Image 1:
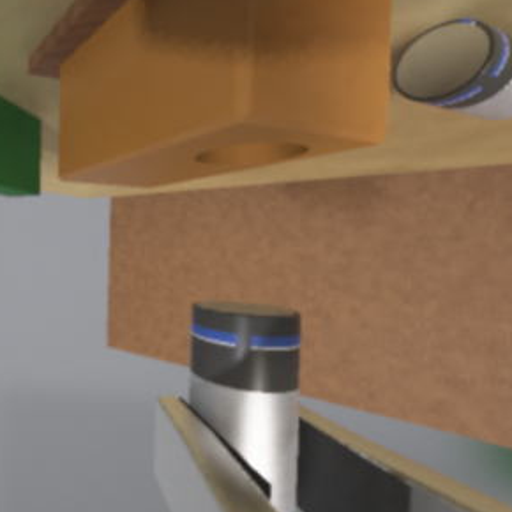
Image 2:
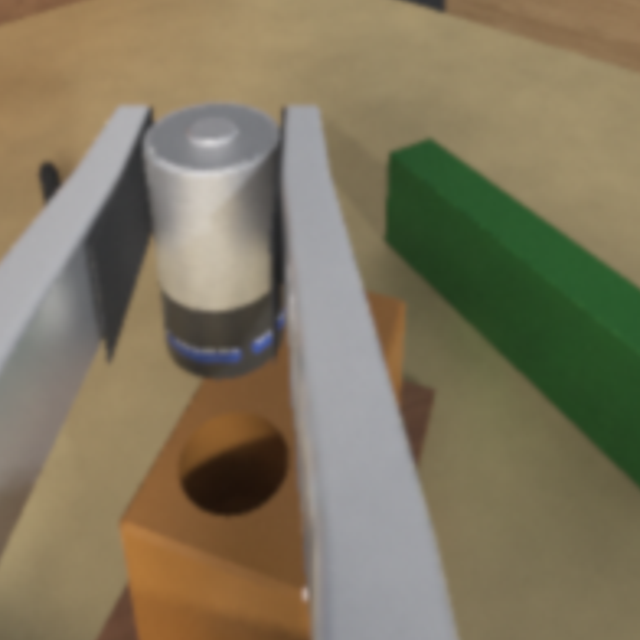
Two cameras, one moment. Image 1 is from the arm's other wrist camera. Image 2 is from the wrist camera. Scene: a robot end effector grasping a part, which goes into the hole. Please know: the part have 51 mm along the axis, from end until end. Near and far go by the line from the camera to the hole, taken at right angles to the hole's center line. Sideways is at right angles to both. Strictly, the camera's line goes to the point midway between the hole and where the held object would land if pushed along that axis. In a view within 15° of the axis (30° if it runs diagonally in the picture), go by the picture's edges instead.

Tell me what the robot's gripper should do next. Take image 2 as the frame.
It's lined up and straight, so slide it straight in.
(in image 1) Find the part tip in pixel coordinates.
x=243, y=307
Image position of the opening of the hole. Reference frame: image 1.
x=248, y=155
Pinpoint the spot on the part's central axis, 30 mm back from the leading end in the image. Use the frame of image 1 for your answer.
x=240, y=416
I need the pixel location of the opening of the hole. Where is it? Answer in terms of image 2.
x=234, y=460
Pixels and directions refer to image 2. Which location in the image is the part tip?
x=225, y=331
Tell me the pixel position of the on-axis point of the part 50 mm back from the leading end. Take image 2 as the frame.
x=212, y=134
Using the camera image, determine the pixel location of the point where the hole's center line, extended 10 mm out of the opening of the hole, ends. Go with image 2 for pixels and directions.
x=232, y=432
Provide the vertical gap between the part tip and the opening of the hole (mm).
41.7 mm
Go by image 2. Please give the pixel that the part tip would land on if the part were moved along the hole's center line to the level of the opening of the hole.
x=234, y=461
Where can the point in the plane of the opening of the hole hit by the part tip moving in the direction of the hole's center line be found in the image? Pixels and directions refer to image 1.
x=247, y=155
